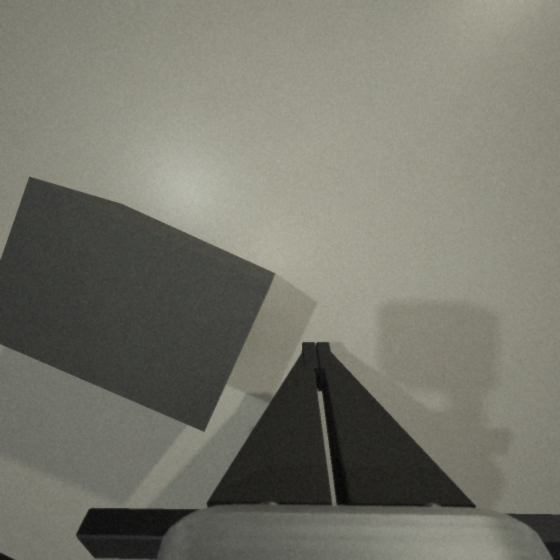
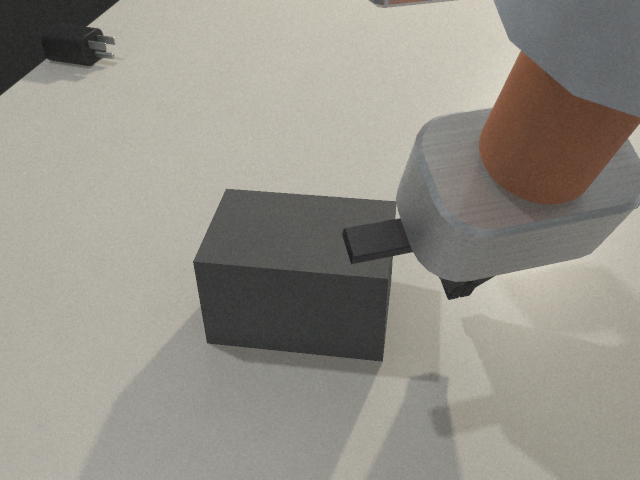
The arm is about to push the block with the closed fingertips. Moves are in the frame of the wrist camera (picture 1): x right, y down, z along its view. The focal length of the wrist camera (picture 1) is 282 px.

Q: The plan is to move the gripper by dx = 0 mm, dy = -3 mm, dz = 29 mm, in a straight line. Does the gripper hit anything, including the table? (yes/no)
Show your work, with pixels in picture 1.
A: Path of the gripper's tip: (314, 353) to (308, 334)
Height above the table: 23 mm to -7 mm
After 21 mm, a finger hits the table at (307, 349).
Answer: yes

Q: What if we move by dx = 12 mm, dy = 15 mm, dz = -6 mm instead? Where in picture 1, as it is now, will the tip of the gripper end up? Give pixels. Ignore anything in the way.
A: (343, 392)

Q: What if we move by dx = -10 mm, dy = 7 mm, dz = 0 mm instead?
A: (292, 370)

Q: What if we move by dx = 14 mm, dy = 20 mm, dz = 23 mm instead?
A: (335, 380)

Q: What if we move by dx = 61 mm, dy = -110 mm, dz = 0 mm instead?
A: (450, 109)

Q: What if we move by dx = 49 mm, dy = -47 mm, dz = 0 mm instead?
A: (423, 248)
